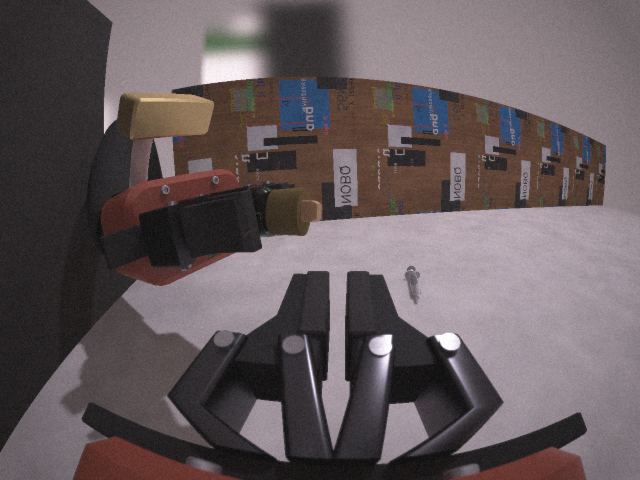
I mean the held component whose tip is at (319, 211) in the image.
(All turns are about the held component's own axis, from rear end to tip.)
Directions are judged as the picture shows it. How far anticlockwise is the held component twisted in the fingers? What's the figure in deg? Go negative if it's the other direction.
-17

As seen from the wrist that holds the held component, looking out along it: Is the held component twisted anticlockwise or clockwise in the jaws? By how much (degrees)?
17° anticlockwise

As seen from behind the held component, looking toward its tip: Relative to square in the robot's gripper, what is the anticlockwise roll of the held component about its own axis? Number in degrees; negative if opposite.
17

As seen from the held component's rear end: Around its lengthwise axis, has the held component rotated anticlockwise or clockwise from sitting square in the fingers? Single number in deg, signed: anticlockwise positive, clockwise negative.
17
